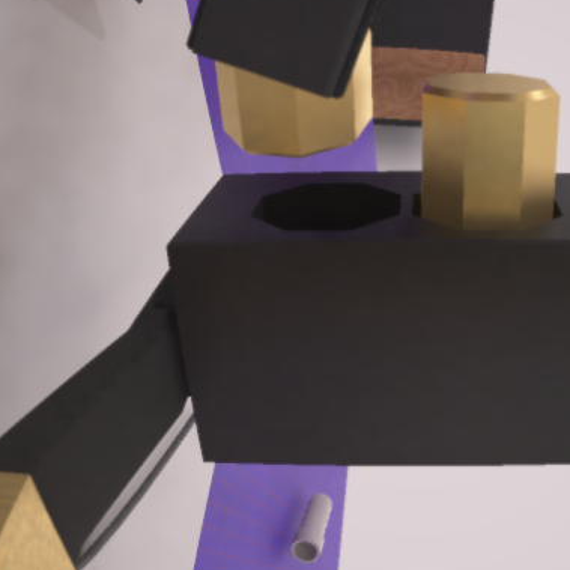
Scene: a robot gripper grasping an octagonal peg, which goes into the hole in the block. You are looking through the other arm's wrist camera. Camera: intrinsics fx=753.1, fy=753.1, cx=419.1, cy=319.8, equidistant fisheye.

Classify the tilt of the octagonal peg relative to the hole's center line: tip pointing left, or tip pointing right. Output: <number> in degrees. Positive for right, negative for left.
1

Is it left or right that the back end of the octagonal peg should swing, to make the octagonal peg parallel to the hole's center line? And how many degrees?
1° right

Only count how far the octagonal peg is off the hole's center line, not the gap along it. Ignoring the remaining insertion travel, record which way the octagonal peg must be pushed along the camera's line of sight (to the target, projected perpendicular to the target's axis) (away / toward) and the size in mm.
Away, 6 mm

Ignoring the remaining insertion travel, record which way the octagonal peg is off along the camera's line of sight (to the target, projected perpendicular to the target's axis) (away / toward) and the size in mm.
Toward, 6 mm

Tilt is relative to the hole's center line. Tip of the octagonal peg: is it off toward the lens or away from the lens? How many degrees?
Away from the lens, 12°

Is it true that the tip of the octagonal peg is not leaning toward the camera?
Yes

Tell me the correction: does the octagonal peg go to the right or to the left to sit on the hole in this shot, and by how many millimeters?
To the right, 5 millimeters

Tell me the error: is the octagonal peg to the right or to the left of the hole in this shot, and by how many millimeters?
To the left, 5 millimeters

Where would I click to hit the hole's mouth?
(327, 204)

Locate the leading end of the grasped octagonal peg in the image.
(298, 128)

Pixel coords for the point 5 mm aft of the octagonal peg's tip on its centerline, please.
(296, 102)

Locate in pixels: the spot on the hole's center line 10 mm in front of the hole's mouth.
(325, 153)

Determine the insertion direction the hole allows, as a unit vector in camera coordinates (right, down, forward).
[0.00, 0.89, 0.47]

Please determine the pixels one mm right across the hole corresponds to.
5.3

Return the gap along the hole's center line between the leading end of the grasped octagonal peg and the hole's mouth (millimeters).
16

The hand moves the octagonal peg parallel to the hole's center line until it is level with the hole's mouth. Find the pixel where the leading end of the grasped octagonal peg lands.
(303, 217)

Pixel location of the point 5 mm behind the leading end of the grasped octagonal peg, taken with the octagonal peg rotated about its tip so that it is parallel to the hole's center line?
(296, 100)
